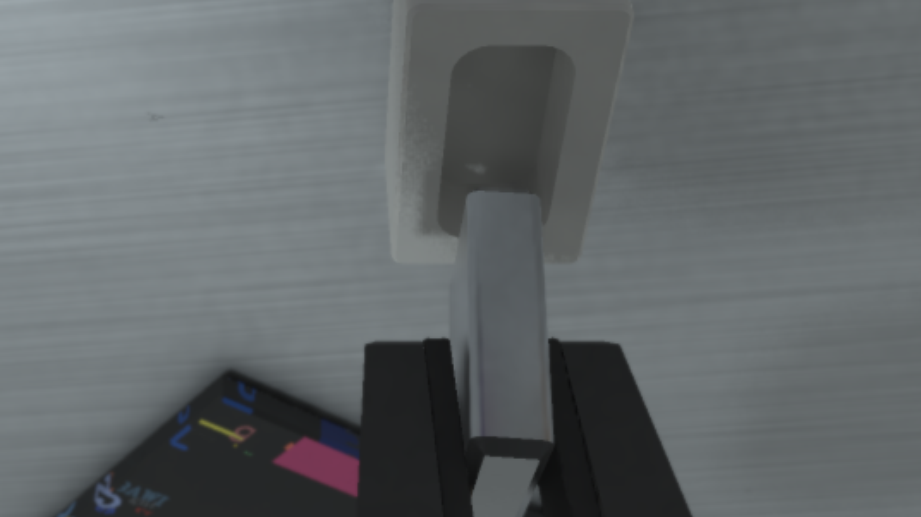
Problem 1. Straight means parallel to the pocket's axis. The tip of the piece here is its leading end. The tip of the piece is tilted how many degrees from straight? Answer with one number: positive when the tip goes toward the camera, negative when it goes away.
+12°

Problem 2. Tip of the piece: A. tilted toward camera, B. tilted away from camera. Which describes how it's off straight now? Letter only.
A

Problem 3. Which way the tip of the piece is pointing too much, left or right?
It points too much to the right.

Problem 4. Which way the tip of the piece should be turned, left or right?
It should be turned to the left.

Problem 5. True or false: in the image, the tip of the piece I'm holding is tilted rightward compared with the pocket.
True

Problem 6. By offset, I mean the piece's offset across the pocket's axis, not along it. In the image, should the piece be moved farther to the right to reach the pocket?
Yes

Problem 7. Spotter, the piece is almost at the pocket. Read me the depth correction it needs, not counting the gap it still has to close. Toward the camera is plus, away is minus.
+4.8 mm

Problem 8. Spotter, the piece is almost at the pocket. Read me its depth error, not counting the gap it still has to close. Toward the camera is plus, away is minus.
-4.8 mm
